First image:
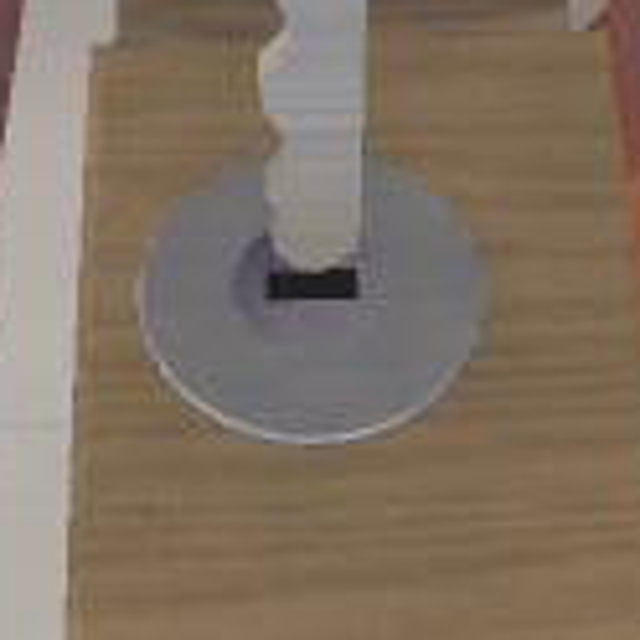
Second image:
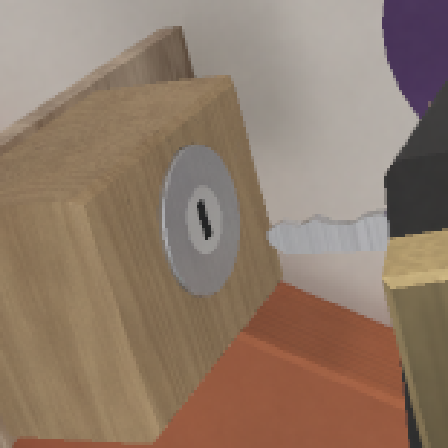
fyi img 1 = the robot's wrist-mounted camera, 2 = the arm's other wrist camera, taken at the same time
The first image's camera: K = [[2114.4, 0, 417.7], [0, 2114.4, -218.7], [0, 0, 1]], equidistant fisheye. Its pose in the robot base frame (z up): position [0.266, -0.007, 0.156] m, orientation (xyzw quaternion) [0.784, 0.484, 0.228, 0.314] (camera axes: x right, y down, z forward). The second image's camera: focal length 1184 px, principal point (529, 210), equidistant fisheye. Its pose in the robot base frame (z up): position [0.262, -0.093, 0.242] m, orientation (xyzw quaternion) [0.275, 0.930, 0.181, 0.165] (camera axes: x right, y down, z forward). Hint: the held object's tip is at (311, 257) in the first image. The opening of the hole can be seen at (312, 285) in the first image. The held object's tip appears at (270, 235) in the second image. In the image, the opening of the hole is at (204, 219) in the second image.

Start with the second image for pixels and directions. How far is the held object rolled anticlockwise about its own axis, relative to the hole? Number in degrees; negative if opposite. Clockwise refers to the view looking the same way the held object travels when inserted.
0.0
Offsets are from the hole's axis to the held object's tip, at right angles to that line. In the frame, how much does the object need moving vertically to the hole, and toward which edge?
3.4 mm, toward the top edge
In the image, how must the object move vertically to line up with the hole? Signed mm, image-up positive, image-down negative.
+3.4 mm
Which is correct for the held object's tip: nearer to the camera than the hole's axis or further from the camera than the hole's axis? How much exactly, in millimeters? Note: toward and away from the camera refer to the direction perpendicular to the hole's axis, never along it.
Nearer, 7.3 mm
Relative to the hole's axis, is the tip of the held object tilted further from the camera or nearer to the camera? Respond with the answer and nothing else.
Nearer
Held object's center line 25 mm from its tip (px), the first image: (310, 36)
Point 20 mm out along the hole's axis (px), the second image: (300, 214)
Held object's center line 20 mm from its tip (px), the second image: (377, 230)
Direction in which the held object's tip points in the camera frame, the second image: [-0.97, 0.05, 0.22]
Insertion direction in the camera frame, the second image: [-0.97, 0.05, 0.25]
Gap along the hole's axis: 17.4 mm
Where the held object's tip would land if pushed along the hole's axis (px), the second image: (185, 239)
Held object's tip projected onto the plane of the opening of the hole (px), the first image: (315, 372)
